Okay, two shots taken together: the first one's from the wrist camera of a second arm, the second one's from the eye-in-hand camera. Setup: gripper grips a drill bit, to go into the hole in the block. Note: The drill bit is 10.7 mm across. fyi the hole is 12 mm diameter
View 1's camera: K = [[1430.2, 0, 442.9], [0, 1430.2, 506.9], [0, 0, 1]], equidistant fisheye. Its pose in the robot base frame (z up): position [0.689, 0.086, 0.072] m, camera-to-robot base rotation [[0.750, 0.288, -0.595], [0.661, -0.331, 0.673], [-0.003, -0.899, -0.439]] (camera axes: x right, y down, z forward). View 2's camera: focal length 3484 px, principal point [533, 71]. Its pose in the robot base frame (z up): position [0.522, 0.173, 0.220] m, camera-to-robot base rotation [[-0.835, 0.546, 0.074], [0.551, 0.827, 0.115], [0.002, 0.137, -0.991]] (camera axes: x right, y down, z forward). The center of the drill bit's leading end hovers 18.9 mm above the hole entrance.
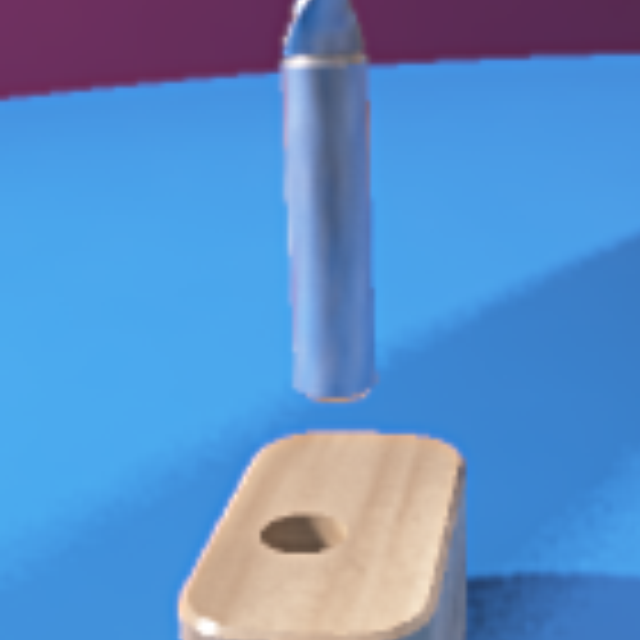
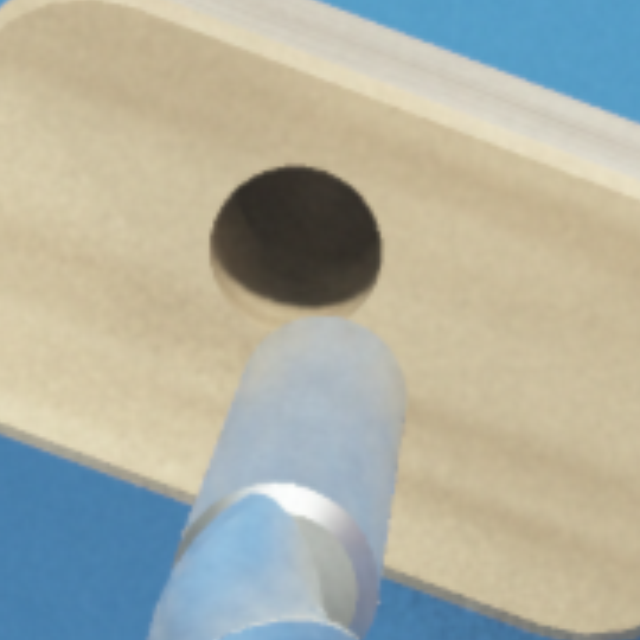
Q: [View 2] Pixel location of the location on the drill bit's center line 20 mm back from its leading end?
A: [304, 471]
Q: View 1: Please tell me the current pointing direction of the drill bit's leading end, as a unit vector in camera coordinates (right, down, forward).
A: [0.01, 0.90, 0.44]
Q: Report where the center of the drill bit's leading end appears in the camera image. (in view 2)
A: [324, 394]
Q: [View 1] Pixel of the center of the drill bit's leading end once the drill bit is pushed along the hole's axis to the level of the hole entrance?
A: [340, 518]
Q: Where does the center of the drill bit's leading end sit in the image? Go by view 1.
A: [336, 390]
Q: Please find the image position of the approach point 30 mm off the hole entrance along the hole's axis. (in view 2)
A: [263, 344]
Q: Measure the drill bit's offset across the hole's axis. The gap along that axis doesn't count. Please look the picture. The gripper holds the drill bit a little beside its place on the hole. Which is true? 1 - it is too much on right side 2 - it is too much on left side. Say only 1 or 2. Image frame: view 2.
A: 1
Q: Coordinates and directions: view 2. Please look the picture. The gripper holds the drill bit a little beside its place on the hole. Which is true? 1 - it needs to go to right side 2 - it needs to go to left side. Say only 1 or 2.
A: 2
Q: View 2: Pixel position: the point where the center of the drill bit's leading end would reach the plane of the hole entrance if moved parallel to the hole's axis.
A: [339, 332]
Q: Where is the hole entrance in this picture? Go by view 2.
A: [295, 250]
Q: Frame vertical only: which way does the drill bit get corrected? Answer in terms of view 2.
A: Toward the top
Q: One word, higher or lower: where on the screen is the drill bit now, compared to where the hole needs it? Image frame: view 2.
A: lower
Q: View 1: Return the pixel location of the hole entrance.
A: [303, 533]
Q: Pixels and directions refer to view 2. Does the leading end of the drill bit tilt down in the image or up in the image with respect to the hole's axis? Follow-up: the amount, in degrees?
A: 0 degrees
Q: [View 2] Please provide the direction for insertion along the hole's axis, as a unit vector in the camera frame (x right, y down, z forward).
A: [0.00, -0.14, 0.99]
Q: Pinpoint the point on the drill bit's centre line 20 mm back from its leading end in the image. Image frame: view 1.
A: [330, 245]
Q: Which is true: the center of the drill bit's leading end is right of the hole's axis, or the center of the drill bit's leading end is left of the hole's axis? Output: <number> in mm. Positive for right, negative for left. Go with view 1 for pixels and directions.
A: 5.1
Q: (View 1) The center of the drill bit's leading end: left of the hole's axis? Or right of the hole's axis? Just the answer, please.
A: Right
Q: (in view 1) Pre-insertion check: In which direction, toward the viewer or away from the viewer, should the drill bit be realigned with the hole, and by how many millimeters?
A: Toward the viewer, 3.9 mm
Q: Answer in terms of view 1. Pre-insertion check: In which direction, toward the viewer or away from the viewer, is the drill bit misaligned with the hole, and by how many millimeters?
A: Away from the viewer, 3.9 mm
